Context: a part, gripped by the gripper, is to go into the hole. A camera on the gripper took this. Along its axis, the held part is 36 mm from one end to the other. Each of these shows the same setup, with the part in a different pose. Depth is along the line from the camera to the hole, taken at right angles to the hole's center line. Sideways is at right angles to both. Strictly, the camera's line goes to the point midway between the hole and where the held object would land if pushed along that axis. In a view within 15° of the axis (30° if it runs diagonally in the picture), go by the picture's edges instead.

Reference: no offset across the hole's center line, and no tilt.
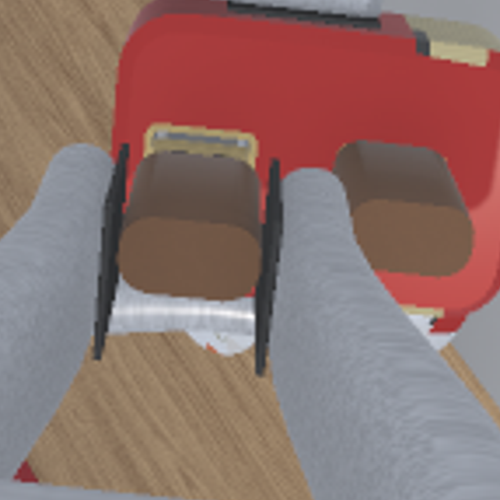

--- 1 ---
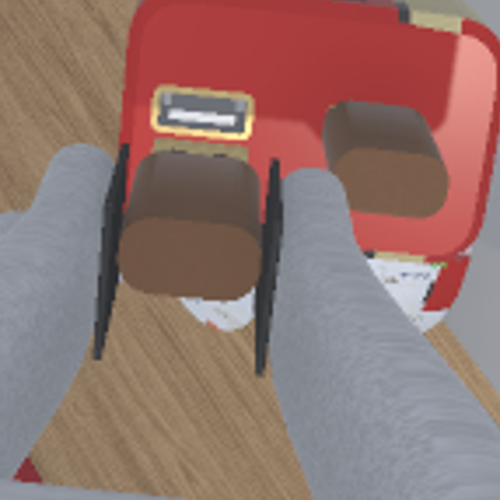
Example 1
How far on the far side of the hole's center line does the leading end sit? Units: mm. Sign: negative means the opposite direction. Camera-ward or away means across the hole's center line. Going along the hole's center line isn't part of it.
0.0
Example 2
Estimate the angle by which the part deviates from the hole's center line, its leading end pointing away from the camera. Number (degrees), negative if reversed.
0
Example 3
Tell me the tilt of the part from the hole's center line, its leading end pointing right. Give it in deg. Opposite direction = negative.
0
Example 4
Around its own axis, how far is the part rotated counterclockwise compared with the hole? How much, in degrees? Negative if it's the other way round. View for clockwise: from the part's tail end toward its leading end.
0
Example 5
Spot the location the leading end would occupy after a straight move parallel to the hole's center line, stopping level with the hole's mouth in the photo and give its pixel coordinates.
(204, 113)

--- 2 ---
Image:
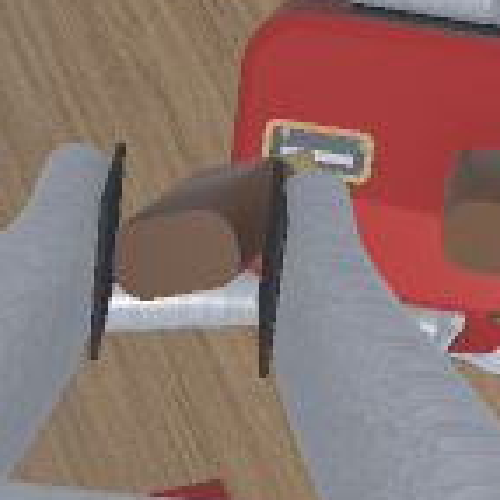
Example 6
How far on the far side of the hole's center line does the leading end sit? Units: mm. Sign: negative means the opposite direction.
3.0
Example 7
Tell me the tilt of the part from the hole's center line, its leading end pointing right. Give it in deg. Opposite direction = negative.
9
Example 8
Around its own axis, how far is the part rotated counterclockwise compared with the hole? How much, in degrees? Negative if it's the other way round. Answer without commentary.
23
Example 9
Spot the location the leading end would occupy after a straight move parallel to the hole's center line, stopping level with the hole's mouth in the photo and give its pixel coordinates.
(282, 157)

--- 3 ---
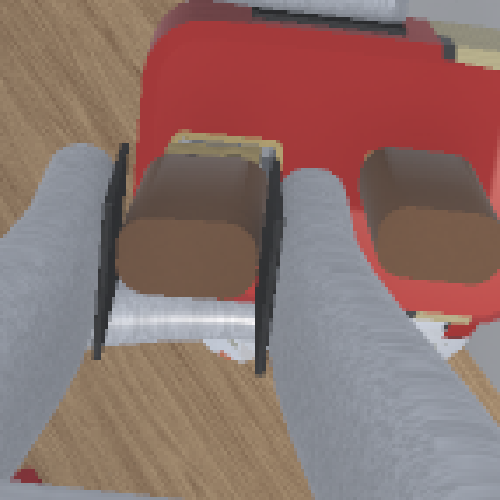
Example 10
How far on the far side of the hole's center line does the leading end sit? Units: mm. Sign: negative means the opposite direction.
-0.2
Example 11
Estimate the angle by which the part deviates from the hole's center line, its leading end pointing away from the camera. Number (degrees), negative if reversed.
0
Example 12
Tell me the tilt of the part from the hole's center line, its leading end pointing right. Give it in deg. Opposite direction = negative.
4
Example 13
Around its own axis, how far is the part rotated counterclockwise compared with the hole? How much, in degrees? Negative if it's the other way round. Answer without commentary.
4
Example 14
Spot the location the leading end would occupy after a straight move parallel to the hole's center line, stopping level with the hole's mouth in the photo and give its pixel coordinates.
(214, 159)

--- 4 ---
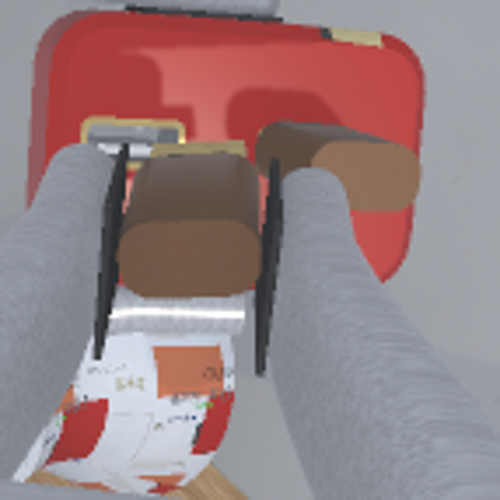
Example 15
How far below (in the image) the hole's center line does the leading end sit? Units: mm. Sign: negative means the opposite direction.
0.4
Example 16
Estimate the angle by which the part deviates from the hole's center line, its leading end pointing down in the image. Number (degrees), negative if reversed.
-10
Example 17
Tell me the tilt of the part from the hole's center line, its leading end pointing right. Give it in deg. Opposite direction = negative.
16
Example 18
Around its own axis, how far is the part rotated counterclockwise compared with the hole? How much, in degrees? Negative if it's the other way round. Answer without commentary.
9
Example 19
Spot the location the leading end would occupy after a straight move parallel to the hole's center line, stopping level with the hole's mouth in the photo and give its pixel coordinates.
(175, 146)

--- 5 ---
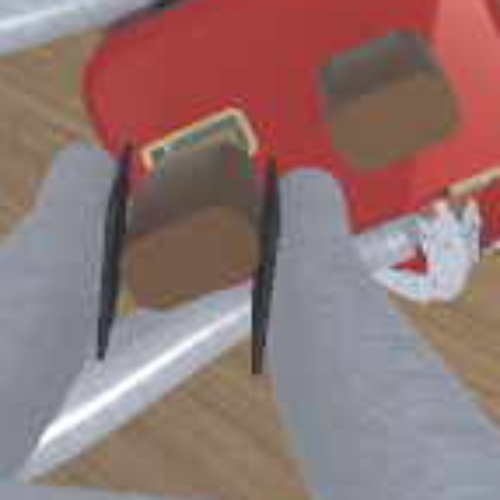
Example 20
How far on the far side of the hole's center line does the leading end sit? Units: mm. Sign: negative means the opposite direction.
0.2
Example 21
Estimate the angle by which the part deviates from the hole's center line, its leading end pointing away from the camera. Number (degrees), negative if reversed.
0
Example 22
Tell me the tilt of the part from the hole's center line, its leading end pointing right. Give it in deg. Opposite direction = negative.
0
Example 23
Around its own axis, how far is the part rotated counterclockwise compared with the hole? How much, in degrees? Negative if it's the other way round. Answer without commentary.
0
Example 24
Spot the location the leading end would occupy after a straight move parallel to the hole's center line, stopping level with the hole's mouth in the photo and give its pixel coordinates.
(200, 151)

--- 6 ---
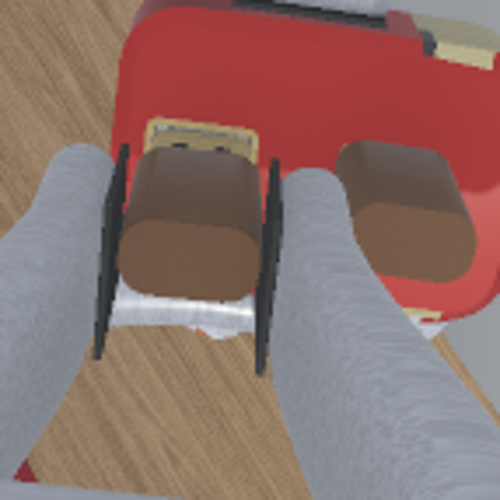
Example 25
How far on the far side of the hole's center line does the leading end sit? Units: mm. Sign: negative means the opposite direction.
0.0
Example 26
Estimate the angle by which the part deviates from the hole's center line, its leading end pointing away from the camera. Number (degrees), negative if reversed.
-1
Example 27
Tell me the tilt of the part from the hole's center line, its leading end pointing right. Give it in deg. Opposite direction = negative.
0
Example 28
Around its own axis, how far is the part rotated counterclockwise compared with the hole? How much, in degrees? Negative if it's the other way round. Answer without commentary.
2
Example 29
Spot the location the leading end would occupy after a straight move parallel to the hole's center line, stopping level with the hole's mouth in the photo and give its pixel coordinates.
(201, 149)

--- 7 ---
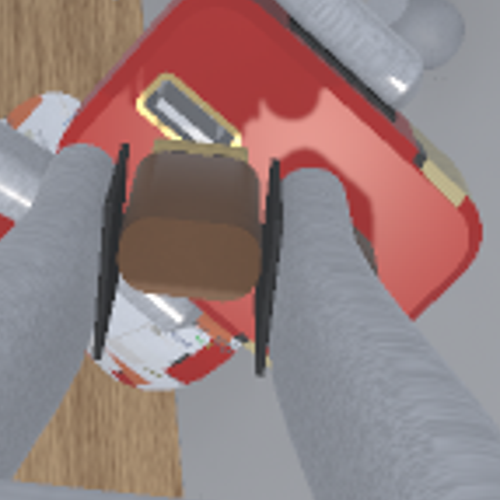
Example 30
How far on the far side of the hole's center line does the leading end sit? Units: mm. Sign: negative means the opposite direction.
1.7
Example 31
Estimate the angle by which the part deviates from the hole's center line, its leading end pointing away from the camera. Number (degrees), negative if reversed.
-1
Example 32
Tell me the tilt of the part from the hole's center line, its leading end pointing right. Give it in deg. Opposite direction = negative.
-2
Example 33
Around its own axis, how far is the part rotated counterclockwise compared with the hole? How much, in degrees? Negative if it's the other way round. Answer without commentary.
36
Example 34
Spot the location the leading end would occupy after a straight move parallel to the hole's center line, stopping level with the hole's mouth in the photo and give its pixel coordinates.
(204, 137)
